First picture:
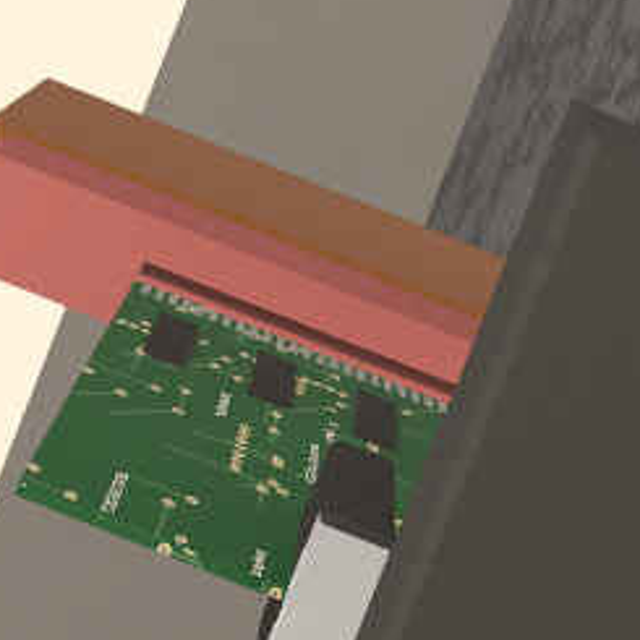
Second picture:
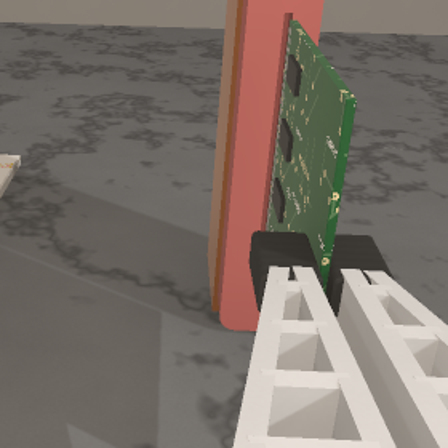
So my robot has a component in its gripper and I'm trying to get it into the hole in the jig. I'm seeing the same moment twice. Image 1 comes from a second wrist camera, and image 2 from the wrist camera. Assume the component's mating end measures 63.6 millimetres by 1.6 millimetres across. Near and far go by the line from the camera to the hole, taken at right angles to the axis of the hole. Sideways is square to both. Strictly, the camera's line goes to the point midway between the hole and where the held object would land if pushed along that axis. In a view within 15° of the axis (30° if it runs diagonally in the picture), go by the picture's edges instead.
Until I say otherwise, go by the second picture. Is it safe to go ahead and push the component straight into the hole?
Yes. It's lined up and straight, so push it straight in.
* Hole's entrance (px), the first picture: (346, 348)
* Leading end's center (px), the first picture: (344, 368)
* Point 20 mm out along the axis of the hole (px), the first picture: (341, 404)
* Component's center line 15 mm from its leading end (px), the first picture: (340, 412)
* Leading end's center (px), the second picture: (277, 156)
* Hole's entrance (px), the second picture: (273, 145)
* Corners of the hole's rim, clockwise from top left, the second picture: (284, 15), (292, 16), (264, 256), (257, 256)
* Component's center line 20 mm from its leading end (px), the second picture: (288, 189)
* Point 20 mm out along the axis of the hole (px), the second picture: (284, 175)
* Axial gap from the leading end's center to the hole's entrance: 7.6 mm
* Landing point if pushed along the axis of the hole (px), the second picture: (273, 145)
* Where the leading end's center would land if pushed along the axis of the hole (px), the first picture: (346, 348)
